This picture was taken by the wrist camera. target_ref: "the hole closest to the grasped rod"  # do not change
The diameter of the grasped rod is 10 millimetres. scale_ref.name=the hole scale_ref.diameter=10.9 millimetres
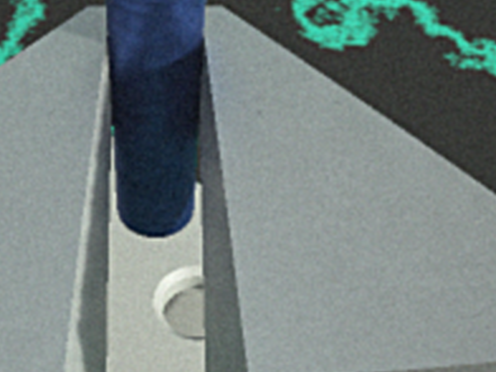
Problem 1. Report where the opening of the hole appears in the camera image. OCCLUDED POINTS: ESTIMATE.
(196, 302)
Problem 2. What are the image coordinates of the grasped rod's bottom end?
(155, 206)
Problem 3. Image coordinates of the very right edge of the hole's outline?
(232, 301)
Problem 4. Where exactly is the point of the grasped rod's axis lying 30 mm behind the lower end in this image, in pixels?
(155, 27)
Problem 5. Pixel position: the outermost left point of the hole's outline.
(161, 302)
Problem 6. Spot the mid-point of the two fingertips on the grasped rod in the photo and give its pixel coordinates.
(155, 32)
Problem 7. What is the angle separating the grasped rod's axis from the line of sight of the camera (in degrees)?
38 deg
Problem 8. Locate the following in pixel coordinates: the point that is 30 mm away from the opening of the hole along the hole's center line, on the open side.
(201, 183)
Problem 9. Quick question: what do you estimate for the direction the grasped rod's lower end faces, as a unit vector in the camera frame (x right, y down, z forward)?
[-0.01, 0.74, 0.67]
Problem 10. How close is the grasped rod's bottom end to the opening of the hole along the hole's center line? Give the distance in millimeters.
25.3 mm
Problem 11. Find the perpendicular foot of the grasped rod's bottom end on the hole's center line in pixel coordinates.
(200, 205)
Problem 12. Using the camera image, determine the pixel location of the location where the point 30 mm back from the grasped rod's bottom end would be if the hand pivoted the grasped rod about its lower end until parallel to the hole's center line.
(150, 31)
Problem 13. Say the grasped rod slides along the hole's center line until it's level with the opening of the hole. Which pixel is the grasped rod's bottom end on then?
(158, 302)
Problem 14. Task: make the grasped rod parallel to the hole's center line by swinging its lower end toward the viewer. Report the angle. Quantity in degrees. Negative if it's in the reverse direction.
-1
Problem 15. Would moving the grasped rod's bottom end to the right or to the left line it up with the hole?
Right
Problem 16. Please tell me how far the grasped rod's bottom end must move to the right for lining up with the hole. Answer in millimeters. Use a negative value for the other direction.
5.8
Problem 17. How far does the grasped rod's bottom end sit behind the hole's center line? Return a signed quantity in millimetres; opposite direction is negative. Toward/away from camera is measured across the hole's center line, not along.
-0.2
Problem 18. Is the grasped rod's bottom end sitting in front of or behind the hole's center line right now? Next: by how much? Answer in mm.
In front, 0.2 mm
